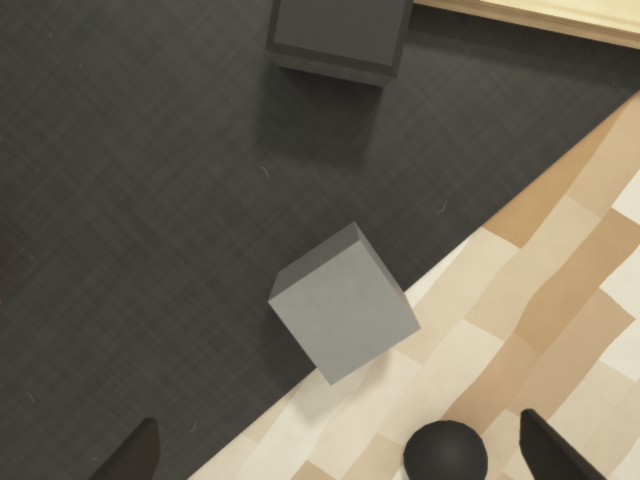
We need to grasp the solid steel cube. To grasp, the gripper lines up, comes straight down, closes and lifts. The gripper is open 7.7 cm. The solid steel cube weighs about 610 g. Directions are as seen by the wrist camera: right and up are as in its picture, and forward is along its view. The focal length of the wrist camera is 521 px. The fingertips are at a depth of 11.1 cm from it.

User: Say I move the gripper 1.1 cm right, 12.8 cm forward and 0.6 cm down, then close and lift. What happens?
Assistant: It slips out as the fingers close.

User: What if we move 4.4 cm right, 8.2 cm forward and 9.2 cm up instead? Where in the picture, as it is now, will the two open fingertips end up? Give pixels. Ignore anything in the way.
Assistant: (345, 106) and (554, 98)

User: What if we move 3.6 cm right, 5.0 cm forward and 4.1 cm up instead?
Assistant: (325, 245) and (575, 237)
